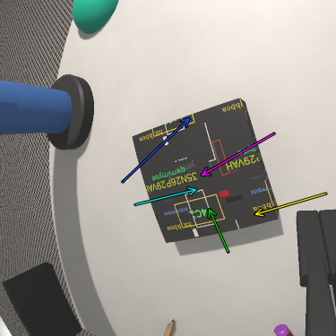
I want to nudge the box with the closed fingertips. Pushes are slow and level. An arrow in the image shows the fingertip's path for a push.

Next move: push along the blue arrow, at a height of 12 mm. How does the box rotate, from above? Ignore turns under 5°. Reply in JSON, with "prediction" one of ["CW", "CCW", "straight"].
{"prediction": "CW"}
